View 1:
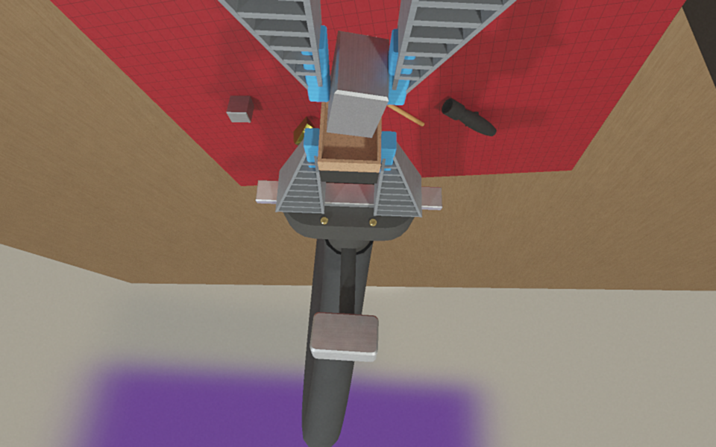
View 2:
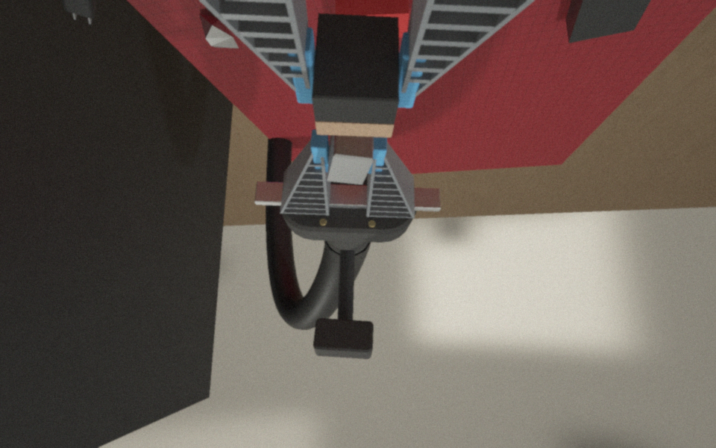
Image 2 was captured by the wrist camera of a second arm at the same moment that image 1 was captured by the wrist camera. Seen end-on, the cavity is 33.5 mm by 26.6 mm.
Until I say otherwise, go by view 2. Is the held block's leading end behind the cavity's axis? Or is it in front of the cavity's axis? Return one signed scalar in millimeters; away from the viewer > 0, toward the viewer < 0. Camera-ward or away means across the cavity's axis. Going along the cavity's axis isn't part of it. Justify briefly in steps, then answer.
View 2: leading end at (354, 133), cavity at (355, 97)
View 1: leading end at (350, 108), cavity at (350, 128)
Let g be the gap along the axis, d the offset away from view 2's camera, and s the offset to the right in view 2
s ≈ 0.2 mm
In view 2 it looks 16.4 mm out along the axis: 0.59 g - 0.8 d = 16.4
In view 1 it looks 8.3 mm out along the axis: 0.53 g + 0.85 d + 0.02 s = 8.3
Solving: g = 22.2 mm, d = -4.1 mm
So: -4.1
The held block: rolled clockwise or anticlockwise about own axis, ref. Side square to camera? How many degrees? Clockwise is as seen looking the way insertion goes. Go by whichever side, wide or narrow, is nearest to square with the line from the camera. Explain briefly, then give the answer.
Across its leading end, its midline runs from (336, 131) to (372, 136)
Square to the camera, that would run from (337, 127) to (371, 139)
So it's rolled about 14° clockwise
So: Clockwise, 14°
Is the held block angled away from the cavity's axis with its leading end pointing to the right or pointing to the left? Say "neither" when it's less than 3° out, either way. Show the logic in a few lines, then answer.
Leading end at (354, 133)
20 mm back along its center line: (347, 154)
If it were straight, that would be at (353, 153)
The difference has a component of 6.0 px to the left
At about 1.89 px/mm, that's 6.0 / 1.89 = 3.2 mm
Its rear end leans asin(3.2 / 20) = 9° that way, so its leading end points to the right
So: Right
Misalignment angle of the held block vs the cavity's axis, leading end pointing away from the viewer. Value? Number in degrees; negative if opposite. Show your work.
Leading end at (354, 133)
20 mm back along its center line: (347, 154)
If it were straight, that would be at (353, 153)
The difference has a component of 1.1 px toward the viewer
At about 1.7 px/mm, that's 1.1 / 1.7 = 0.6 mm
Its rear end leans asin(0.6 / 20) = 2° that way, so its leading end points away from the viewer
So: 2
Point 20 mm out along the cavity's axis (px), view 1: (350, 103)
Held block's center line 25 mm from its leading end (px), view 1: (361, 69)
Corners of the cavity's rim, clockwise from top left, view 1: (325, 98), (378, 100), (377, 160), (321, 158)
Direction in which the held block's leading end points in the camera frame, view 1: [-0.18, 0.25, 0.95]
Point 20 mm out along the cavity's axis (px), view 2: (354, 123)
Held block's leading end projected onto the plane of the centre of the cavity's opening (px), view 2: (355, 105)
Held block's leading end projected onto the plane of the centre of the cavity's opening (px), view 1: (350, 136)
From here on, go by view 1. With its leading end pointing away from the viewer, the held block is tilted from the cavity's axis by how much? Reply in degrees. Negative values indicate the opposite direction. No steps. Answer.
2
